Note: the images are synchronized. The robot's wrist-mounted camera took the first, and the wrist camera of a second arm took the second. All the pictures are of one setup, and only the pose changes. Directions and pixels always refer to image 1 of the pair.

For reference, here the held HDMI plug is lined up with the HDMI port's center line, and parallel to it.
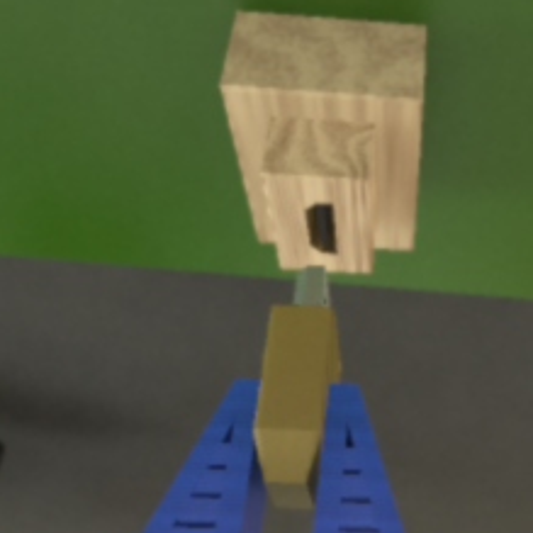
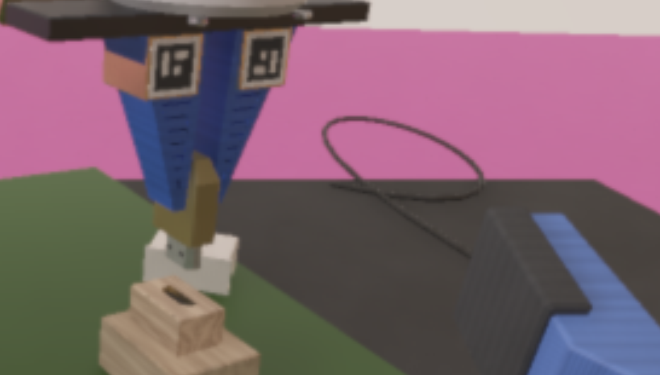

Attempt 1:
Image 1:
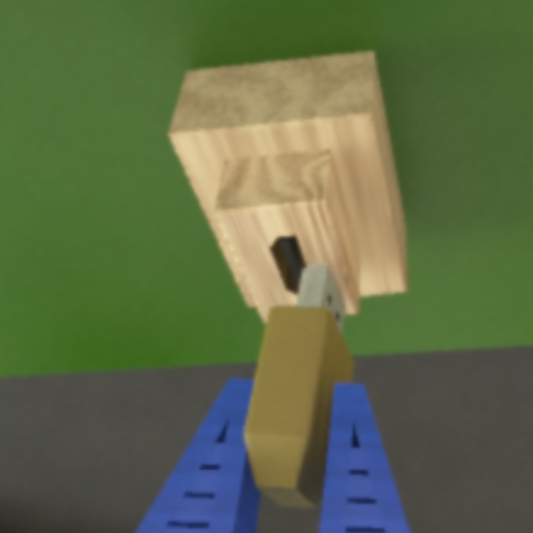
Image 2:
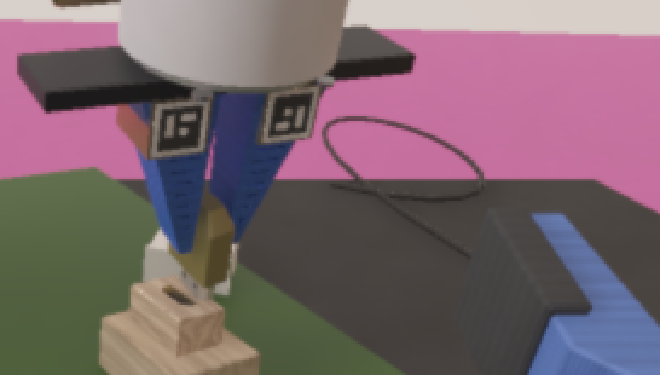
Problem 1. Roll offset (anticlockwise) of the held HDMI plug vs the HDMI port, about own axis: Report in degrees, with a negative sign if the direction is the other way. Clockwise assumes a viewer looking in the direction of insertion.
-1
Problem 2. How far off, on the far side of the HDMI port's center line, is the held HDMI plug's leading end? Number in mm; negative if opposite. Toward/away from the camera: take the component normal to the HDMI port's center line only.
0.4
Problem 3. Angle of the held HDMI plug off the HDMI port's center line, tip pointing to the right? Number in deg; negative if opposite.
5
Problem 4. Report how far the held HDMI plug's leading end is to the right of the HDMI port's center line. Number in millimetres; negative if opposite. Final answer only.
5.3
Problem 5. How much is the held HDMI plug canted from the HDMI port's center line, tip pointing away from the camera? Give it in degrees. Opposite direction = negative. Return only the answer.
-14
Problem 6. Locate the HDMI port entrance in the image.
(292, 268)
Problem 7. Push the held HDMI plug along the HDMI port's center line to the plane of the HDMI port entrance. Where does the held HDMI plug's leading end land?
(324, 272)
